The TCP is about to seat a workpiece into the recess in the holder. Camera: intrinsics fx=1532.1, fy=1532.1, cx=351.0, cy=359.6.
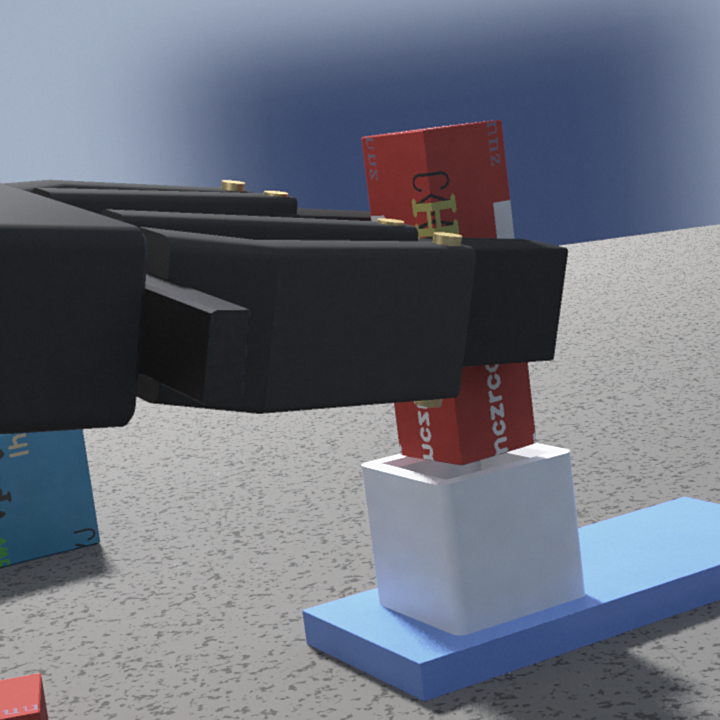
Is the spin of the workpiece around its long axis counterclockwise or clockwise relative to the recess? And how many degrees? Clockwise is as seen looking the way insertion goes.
Counterclockwise, 6°

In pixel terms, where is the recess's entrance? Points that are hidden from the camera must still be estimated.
(463, 457)

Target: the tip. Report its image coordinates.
(468, 449)

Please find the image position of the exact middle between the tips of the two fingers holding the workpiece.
(481, 283)

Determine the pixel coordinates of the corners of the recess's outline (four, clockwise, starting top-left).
(389, 462), (477, 440), (540, 452), (448, 477)

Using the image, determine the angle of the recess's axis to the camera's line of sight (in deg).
77°

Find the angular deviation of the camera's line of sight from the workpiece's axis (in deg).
78°

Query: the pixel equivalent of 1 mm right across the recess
5.2

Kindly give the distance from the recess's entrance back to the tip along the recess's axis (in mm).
2.1 mm

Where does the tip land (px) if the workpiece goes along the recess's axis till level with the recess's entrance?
(469, 460)

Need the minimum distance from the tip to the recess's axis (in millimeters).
3.3 mm
